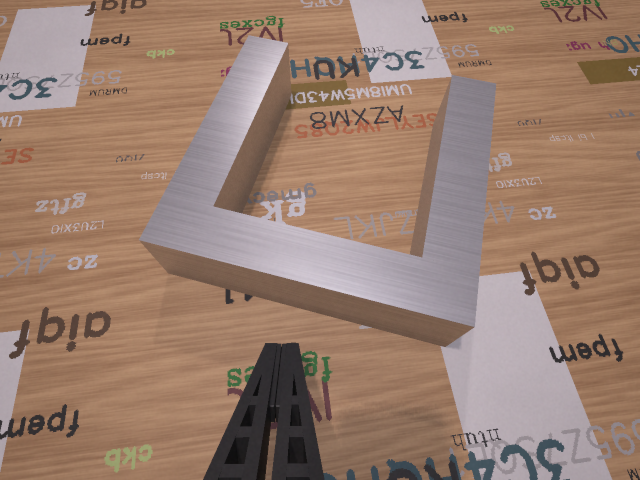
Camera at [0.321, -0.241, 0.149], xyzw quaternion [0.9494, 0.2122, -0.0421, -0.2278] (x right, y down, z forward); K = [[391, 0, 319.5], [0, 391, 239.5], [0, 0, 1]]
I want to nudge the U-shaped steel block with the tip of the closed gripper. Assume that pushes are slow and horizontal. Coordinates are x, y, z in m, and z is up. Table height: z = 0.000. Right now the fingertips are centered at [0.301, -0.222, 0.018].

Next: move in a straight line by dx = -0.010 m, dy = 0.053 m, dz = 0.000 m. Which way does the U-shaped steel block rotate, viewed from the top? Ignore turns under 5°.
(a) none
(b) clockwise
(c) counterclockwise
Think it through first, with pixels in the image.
The push goes from [282, 350] to [322, 213].
In the image, it goes mostly up.
The center of mass is at [330, 197].
The push's line passes through the center of mass.
Pushing up, through the center of mass, slides it with almost no turn.
Answer: a
